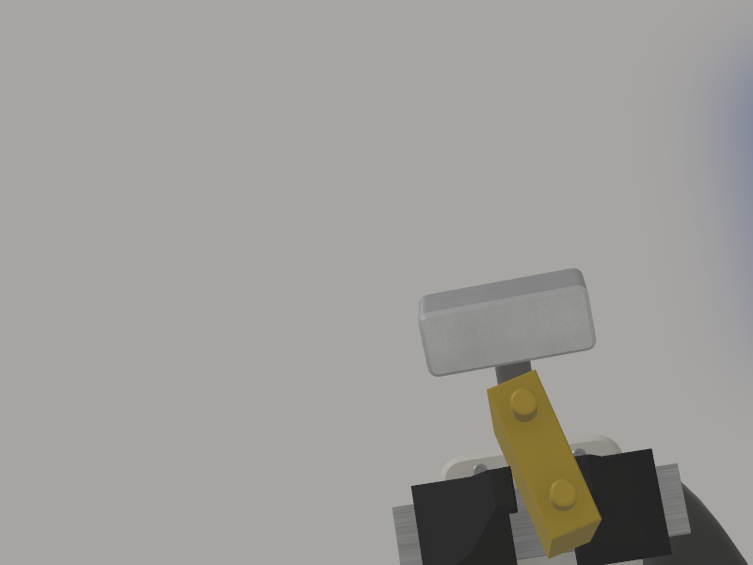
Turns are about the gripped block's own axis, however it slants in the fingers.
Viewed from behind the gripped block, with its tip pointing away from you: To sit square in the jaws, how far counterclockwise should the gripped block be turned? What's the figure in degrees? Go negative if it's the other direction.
14

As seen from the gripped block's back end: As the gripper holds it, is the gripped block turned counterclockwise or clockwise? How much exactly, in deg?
14 degrees clockwise

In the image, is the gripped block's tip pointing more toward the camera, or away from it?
Toward

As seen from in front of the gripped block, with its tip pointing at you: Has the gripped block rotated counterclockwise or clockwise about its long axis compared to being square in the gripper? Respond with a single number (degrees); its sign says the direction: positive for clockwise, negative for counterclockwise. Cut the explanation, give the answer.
-14

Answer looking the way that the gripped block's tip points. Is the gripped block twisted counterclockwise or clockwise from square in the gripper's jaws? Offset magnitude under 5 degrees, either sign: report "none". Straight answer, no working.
Clockwise
